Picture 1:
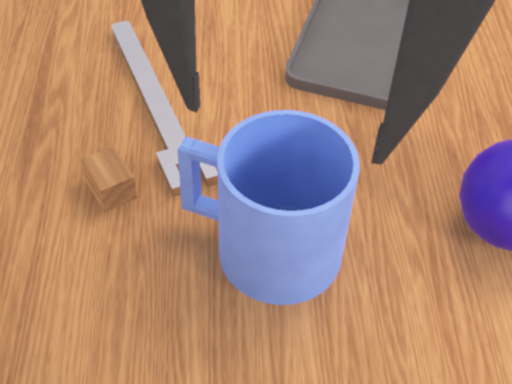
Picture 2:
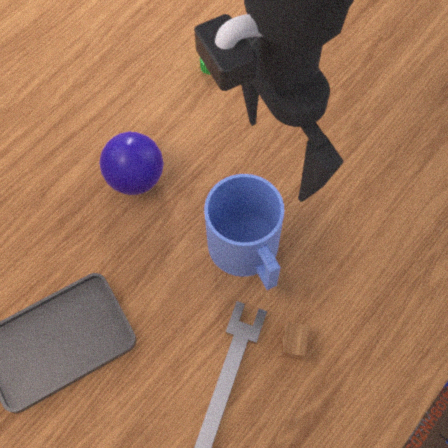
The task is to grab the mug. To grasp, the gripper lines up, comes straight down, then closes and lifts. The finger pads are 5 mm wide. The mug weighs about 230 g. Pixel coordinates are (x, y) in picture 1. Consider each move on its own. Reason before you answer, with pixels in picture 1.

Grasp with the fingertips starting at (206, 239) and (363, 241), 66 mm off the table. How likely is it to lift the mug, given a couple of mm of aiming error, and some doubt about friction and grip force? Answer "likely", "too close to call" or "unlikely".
Way in: clear.
The fingers overlap it by 25 mm from their tips.
They meet a corner or a slope.
That's too steep for friction to hold.
Answer: unlikely

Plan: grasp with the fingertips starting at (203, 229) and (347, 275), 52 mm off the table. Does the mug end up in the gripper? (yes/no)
Way in: clear.
The fingers overlap it by 40 mm from their tips.
They meet a corner or a slope.
That's too steep for friction to hold.
Answer: no

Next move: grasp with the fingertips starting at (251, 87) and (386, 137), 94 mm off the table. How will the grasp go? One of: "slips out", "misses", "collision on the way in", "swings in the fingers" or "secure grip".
Way in: clear.
Between the pads: nothing. They close 2 mm short of it.
Answer: misses

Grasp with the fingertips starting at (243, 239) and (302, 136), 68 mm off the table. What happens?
Way in: clear.
The fingers overlap it by 23 mm from their tips.
Width at the pads: 80 mm
Once gripped, the pads press on it head-on.
Weight: about 230 g
Center of mass: (274, 213), 1 mm horizontally from the middle of where it's gripped
The pads can hold that.
Answer: It's held firmly, and lifts cleanly.

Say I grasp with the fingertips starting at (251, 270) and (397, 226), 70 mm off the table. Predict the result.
Way in: clear.
Between the pads: nothing. They close 7 mm to the side of it.
Answer: The fingers miss it, and close on air.

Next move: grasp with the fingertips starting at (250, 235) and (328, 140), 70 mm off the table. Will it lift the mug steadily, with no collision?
Way in: clear.
The fingers overlap it by 22 mm from their tips.
Width at the pads: 81 mm
Once gripped, the pads press on it about 5° from head-on.
Weight: about 230 g
Center of mass: (274, 213), 10 mm horizontally from the middle of where it's gripped
The pads can hold that.
Answer: Yes.

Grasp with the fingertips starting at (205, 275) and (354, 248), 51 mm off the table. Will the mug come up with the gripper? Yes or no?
Way in: clear.
The fingers overlap it by 40 mm from their tips.
They only catch its edge, so the first finger pushes it aside.
Answer: No

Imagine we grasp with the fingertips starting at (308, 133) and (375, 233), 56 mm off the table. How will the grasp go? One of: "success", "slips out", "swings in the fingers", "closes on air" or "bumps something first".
Way in: clear.
The fingers overlap it by 36 mm from their tips.
They meet a corner or a slope.
That's too steep for friction to hold.
Answer: slips out
